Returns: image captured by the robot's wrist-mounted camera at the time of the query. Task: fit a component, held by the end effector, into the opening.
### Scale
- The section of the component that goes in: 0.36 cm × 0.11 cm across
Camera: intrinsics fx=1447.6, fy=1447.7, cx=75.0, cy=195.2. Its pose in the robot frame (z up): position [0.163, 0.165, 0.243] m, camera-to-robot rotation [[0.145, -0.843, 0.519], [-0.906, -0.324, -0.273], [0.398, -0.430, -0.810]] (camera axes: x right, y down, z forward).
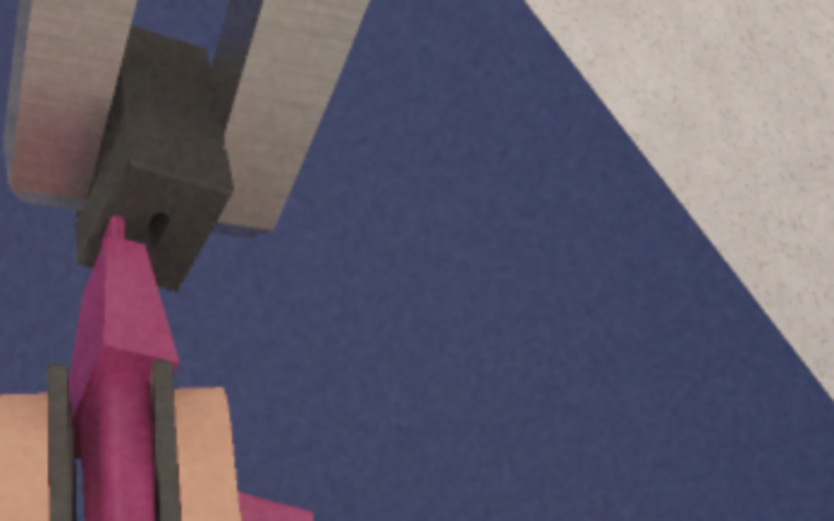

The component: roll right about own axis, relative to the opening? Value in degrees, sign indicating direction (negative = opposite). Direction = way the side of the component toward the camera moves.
-4
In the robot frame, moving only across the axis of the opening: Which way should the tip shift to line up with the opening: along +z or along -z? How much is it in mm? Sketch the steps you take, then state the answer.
Move right ≈ 3.6 mm, along [0.21, -0.86, 0.47]
Move to the far side ≈ 0.7 mm, along [-0.35, -0.51, -0.79]
z: 3.6 × 0.47 + 0.7 × -0.79 = 1.1 mm
Final answer: 1.1 mm +z
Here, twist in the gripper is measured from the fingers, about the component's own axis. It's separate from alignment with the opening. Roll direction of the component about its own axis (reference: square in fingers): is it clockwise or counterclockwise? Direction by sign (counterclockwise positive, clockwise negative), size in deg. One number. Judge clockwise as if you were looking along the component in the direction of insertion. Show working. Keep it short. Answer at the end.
Across its tip, its midline runs from (106,230) to (118,233)
Square in the fingers, that would run from (105,231) to (119,231)
So it's rolled about 20° clockwise
Final answer: -20
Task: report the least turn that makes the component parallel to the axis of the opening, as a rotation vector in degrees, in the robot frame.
[1, -1, 2]
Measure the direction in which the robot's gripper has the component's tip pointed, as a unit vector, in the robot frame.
[0.91, -0.04, -0.41]
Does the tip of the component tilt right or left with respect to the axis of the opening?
Right
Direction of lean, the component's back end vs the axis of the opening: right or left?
Left
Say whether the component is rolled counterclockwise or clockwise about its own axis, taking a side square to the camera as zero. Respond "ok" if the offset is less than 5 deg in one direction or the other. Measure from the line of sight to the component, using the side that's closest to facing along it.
Clockwise
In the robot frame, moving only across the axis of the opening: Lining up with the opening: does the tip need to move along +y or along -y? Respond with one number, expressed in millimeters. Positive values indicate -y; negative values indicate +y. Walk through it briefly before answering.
Move right ≈ 3.6 mm, along [0.21, -0.86, 0.47]
Move to the far side ≈ 0.7 mm, along [-0.35, -0.51, -0.79]
y: 3.6 × -0.86 + 0.7 × -0.51 = -3.5 mm
Final answer: 3.5
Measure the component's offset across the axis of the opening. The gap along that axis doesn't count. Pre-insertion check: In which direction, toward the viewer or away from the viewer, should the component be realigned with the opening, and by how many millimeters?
Away from the viewer, 0.7 mm
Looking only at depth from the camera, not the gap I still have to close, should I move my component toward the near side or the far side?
Toward the far side.
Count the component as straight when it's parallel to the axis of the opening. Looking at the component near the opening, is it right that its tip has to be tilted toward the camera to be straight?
Yes
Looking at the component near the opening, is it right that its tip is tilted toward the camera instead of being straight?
No
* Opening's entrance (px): (154,230)
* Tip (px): (112,231)
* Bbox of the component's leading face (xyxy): [101, 214, 123, 248]
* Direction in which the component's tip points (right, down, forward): [0.01, -0.58, 0.82]
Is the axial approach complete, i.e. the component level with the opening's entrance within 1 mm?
Yes
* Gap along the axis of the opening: 0.5 mm
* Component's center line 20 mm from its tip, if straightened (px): (125,401)
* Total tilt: 3 deg
